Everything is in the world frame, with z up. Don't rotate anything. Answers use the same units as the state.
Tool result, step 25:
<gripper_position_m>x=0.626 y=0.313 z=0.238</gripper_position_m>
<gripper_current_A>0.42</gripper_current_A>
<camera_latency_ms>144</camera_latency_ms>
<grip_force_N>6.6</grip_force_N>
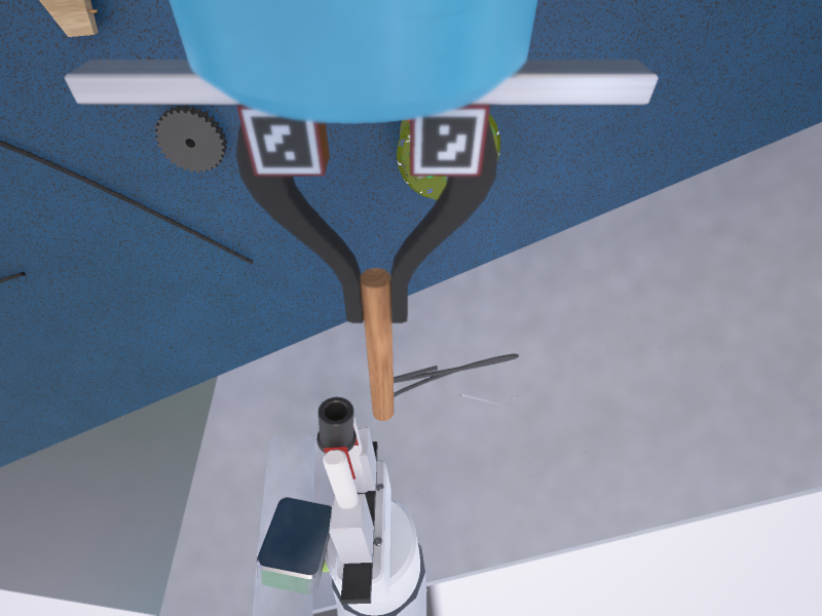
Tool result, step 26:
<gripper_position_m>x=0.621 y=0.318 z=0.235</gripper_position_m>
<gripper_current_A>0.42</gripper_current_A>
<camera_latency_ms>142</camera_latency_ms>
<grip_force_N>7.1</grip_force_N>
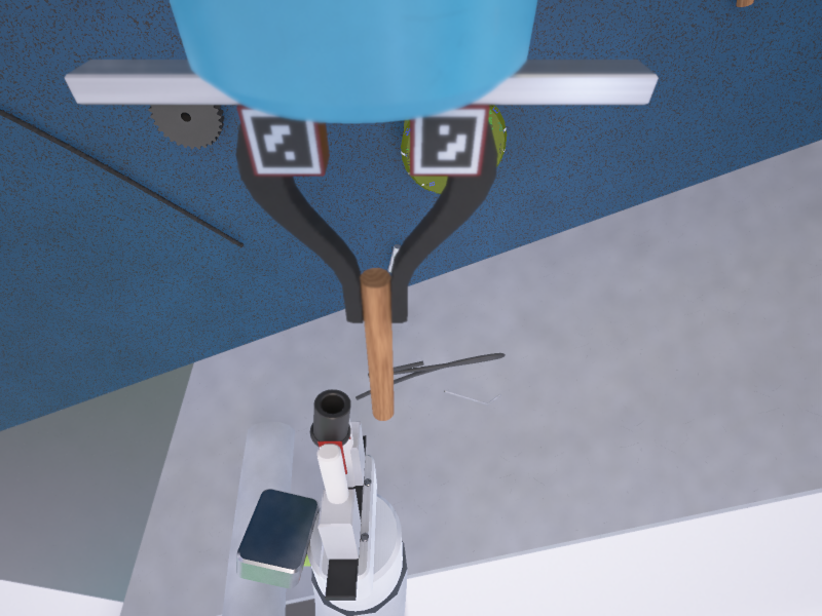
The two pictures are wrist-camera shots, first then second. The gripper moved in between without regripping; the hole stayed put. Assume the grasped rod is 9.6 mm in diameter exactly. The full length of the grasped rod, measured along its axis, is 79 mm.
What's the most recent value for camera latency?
142 ms
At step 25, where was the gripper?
x=0.626 y=0.313 z=0.238
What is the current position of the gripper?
x=0.621 y=0.318 z=0.235
